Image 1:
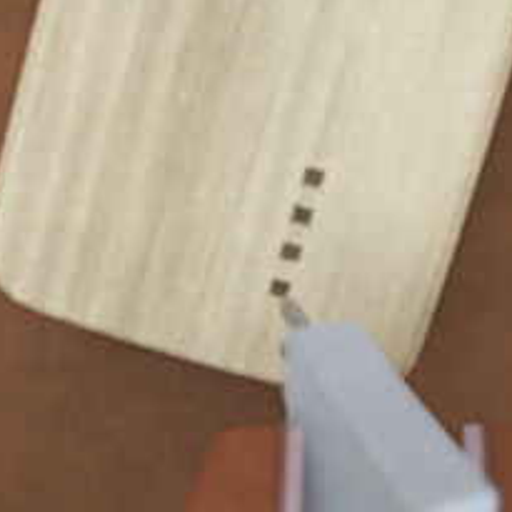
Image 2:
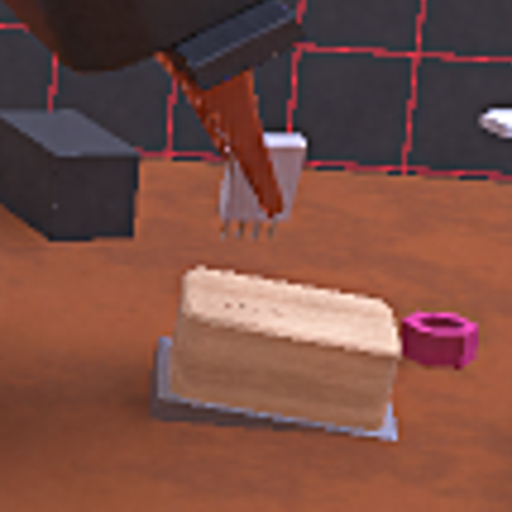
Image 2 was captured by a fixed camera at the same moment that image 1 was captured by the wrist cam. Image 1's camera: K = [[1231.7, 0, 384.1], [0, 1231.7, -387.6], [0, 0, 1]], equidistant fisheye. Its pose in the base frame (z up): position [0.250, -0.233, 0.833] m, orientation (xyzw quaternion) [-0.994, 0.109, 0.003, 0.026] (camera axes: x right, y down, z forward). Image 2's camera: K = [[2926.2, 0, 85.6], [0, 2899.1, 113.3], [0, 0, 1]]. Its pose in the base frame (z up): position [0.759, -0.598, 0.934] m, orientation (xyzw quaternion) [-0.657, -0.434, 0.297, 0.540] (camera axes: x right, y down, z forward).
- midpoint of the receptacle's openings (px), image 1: [296, 235]
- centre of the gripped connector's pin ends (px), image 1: [287, 367]
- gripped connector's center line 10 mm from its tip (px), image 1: [336, 442]
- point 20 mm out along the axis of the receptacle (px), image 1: [280, 336]
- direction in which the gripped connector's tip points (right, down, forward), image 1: [-0.37, 0.04, 0.93]
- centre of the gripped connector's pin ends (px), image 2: [246, 238]
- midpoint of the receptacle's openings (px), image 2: [251, 308]
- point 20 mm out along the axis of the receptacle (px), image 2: [268, 223]
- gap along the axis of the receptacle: 16.1 mm
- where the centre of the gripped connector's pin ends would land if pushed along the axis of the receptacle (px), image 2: [232, 307]
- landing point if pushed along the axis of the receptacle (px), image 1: [299, 283]

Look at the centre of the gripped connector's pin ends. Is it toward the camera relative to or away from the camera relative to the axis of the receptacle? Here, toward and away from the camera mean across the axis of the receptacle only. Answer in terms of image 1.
away

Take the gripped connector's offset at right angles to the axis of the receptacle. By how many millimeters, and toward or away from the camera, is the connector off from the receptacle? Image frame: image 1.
4.3 mm away from the camera.

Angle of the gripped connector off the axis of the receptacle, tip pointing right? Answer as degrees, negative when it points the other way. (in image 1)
-21

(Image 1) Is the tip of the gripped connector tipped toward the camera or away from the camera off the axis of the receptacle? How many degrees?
3 deg toward

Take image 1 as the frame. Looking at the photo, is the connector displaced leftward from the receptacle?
No

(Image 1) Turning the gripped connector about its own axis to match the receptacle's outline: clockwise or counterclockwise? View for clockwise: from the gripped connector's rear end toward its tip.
clockwise

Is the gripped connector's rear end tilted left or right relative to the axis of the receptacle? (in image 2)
right

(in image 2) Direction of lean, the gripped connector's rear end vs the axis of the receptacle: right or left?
right

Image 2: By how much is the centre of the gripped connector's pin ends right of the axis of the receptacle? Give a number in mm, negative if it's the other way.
-4.1

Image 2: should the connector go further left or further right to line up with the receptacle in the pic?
further right
